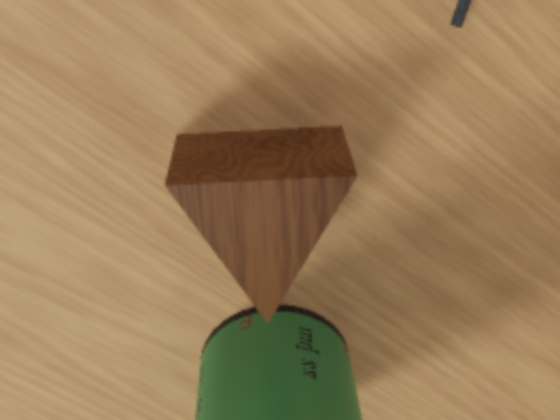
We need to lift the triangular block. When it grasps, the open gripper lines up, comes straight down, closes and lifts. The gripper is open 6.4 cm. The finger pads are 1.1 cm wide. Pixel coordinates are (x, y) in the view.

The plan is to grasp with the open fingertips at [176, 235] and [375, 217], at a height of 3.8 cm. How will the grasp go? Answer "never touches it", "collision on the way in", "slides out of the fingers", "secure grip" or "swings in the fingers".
slides out of the fingers
